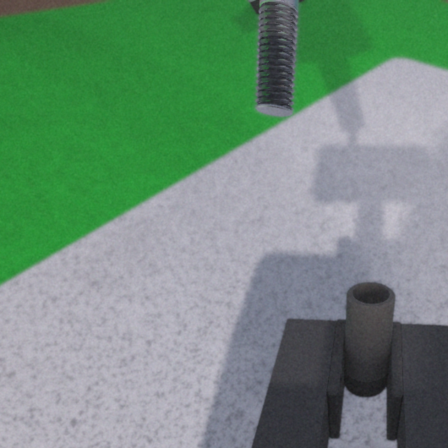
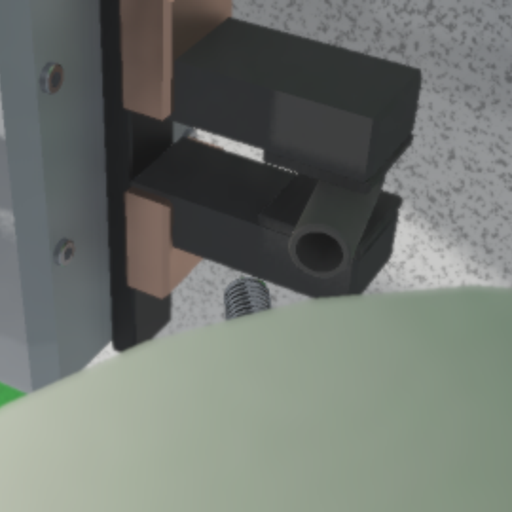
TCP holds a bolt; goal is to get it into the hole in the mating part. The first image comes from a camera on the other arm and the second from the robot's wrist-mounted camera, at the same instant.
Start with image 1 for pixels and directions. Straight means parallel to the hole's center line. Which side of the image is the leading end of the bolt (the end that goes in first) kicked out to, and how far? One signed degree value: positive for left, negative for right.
3°
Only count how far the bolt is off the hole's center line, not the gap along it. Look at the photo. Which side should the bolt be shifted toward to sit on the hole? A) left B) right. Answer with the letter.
B
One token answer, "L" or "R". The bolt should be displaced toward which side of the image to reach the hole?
R
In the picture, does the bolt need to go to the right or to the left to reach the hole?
It needs to go to the right.
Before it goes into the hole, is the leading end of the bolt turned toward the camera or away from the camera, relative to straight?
toward
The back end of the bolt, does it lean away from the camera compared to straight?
Yes
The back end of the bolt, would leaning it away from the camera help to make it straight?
No
